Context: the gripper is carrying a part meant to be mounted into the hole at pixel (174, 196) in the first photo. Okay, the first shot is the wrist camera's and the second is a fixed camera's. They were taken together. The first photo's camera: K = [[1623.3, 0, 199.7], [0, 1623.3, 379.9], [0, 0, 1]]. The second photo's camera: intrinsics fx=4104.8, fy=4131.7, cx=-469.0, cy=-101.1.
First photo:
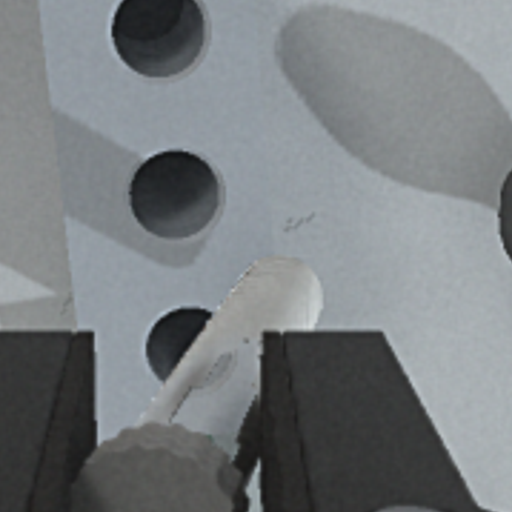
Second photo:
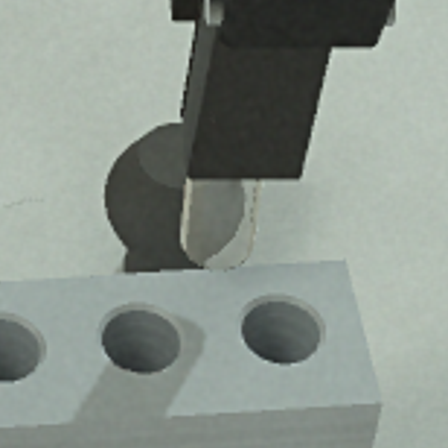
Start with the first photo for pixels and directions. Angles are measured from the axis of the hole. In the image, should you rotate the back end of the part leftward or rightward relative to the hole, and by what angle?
Rightward, 13°

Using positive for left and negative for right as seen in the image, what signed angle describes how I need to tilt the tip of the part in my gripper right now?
13°

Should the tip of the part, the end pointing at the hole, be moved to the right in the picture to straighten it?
No

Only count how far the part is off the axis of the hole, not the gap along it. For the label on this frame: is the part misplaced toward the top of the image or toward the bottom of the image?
Bottom

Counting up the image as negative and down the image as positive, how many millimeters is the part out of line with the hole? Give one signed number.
+11.4 mm

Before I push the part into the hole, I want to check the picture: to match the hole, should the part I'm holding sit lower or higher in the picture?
higher

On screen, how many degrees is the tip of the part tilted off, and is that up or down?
4°, down

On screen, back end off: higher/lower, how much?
Higher, 4°

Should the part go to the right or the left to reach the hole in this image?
The left

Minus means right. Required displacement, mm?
12.6 mm

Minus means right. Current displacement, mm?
-12.6 mm
